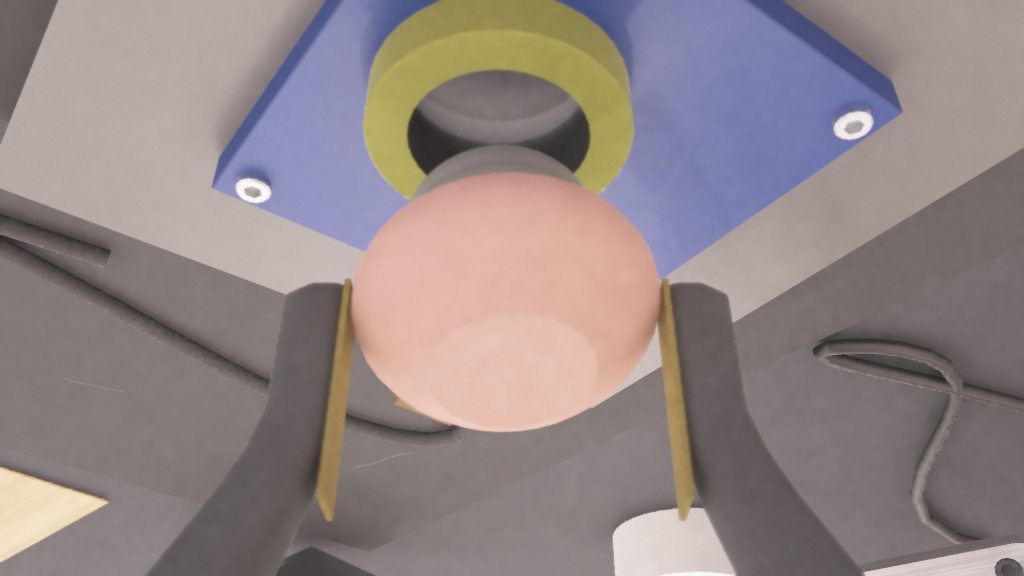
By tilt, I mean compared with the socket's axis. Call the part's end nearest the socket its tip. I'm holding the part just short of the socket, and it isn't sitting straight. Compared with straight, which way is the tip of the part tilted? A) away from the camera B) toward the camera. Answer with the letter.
A
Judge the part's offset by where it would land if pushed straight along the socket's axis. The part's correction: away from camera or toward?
Toward the camera.
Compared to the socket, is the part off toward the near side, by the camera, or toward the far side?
Toward the far side, 5.3 mm.
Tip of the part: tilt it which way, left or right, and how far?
4° to the right
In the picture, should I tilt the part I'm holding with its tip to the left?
No
